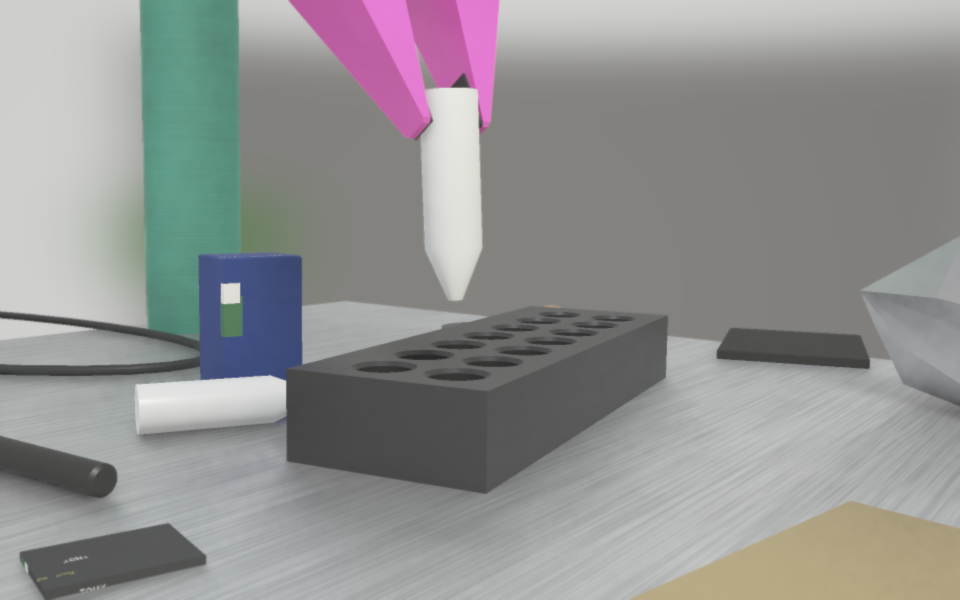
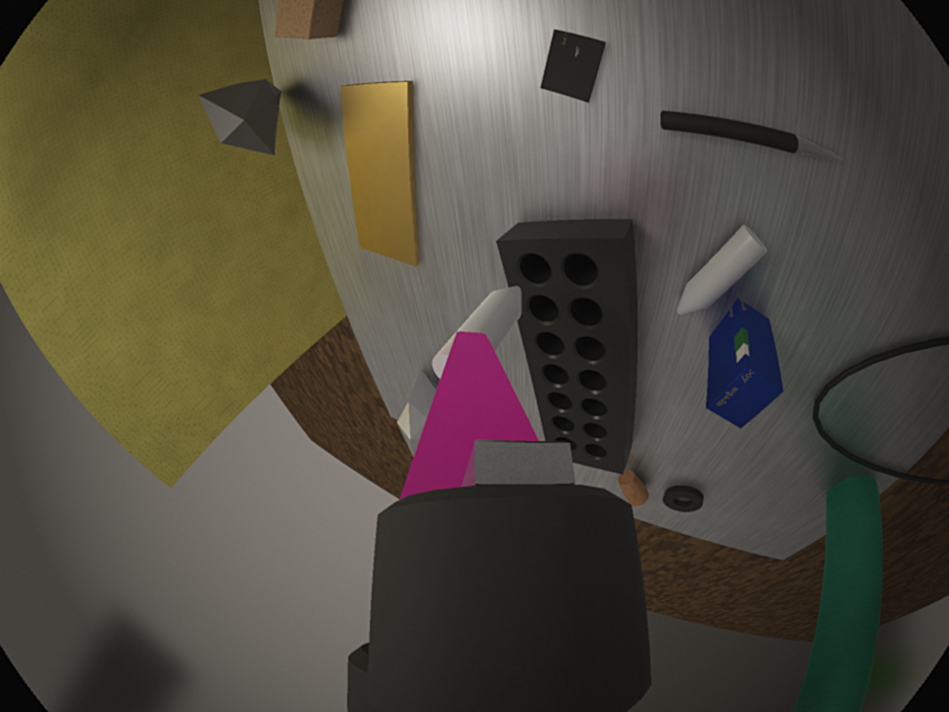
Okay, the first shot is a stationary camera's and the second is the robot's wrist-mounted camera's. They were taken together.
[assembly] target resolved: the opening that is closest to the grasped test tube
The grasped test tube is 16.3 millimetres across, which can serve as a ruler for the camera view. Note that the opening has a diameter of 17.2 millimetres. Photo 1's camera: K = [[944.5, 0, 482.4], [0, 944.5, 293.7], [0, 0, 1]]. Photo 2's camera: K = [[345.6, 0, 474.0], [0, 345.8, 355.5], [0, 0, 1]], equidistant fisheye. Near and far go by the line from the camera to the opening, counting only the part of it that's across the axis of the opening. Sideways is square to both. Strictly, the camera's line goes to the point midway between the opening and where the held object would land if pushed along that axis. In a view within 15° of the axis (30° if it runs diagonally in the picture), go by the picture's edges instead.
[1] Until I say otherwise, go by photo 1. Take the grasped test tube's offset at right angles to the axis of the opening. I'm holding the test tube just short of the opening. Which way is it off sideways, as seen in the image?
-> Left.
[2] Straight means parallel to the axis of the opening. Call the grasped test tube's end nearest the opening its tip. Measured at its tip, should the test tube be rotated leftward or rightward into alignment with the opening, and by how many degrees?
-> Leftward, 2°
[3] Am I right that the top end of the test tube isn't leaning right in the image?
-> Yes
